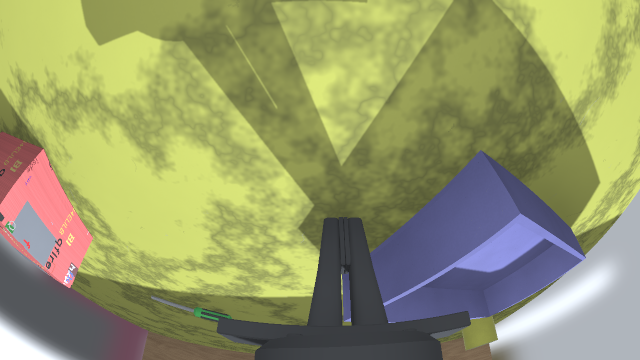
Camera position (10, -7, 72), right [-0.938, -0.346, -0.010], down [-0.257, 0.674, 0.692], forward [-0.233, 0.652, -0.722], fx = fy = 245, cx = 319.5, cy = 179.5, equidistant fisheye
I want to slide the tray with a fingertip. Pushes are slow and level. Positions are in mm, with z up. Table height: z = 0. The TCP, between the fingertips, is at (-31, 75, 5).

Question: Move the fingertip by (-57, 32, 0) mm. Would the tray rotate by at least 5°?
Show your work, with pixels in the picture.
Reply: The push goes from (342, 222) to (401, 266).
In the picture, it goes mostly right.
The center of mass is at (488, 265). Projected to the push's height, it's at (486, 259).
The push's line passes below the center of mass.
Pushing right, below the center of mass, turns it counterclockwise.
Answer: Yes.
